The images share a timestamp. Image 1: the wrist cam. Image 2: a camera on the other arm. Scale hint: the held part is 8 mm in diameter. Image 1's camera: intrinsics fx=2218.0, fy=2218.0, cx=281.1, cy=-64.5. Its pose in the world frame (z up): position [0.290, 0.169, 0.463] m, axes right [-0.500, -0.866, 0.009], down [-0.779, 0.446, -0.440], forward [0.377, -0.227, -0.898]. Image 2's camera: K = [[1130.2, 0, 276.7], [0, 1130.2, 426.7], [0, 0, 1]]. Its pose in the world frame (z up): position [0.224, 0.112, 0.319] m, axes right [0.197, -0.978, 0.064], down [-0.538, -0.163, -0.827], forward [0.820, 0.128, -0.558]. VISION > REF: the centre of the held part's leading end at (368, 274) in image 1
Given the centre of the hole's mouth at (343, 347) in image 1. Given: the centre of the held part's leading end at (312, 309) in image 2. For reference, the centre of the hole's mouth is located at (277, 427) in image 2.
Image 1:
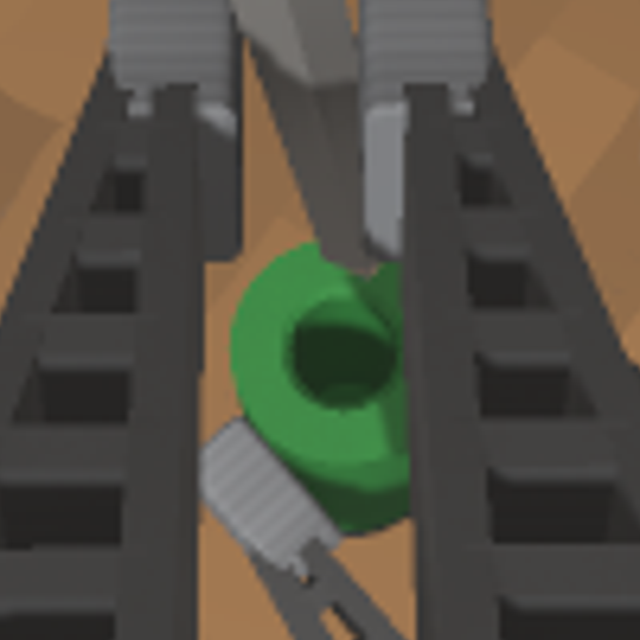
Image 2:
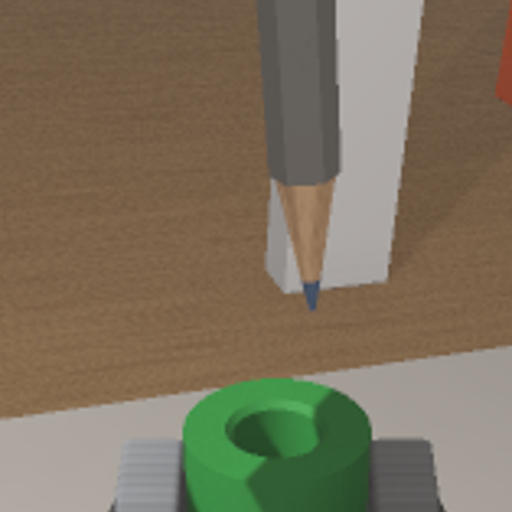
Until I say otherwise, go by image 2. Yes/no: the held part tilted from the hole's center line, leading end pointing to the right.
Yes

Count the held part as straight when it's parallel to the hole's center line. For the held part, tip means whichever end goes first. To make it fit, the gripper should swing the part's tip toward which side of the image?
Left

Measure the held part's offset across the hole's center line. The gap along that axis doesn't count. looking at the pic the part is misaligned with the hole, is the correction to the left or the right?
to the left

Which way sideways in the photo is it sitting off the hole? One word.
right
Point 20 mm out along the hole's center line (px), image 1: (340, 298)
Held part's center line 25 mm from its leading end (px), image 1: (349, 207)
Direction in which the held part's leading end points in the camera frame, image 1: [0.10, 0.37, 0.92]
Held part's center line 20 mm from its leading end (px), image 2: (303, 144)
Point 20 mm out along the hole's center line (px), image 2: (277, 283)
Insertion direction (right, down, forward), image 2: [0.00, 0.83, 0.56]
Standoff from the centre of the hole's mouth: 16.3 mm
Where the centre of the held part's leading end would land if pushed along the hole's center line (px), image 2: (310, 424)
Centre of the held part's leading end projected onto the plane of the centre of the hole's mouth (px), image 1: (369, 316)
